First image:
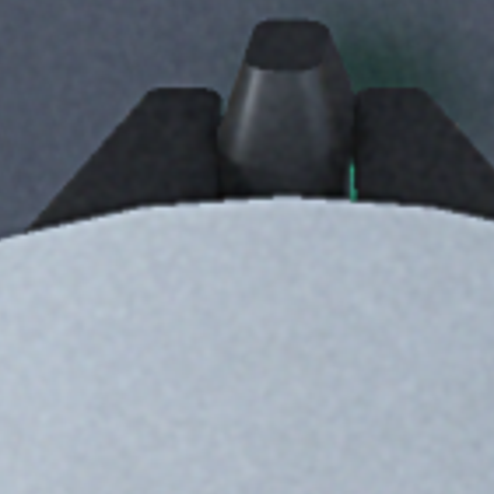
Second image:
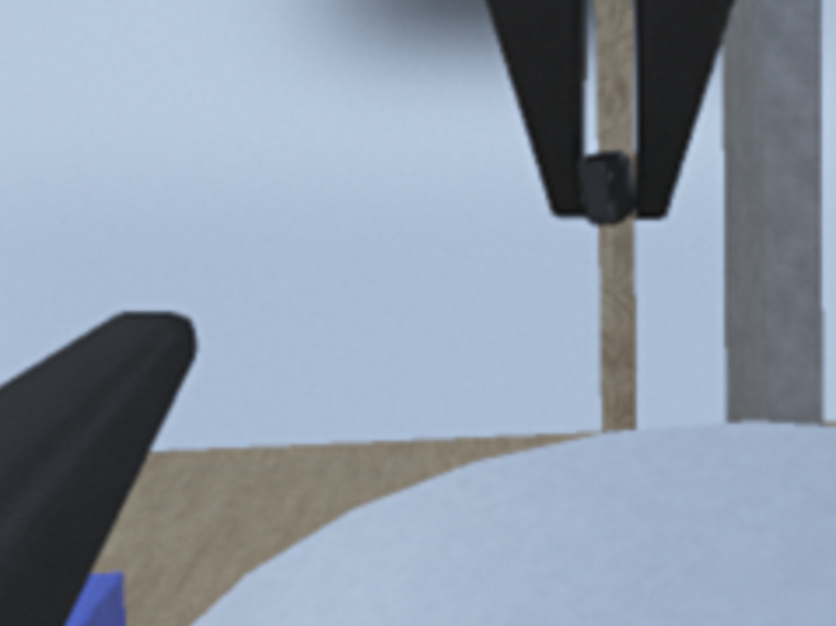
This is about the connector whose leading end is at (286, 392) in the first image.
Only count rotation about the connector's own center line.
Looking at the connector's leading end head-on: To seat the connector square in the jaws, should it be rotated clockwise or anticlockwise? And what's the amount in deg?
8° clockwise
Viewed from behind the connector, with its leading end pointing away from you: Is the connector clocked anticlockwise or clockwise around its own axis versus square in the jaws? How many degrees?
8° clockwise
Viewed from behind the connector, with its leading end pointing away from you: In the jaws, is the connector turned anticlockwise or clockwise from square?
clockwise
